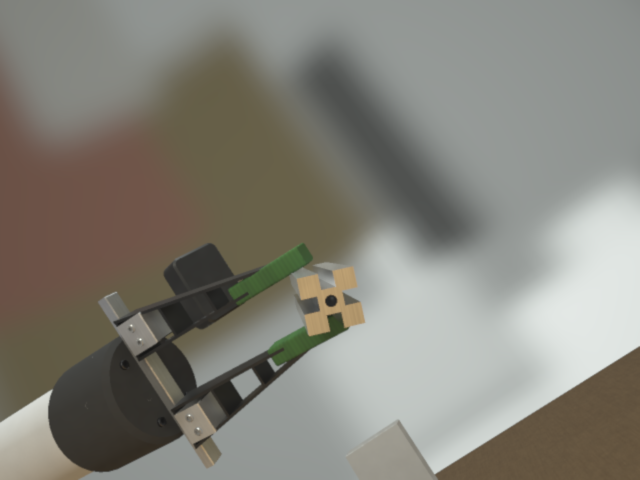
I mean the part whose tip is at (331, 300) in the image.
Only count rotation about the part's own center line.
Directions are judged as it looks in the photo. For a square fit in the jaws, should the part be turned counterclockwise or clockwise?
Counterclockwise
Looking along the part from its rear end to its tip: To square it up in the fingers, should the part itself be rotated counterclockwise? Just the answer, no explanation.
No
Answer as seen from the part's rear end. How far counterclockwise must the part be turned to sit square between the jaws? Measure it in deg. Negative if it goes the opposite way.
-20.2
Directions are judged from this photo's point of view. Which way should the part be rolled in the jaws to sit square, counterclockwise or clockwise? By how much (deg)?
Counterclockwise, 20.2°
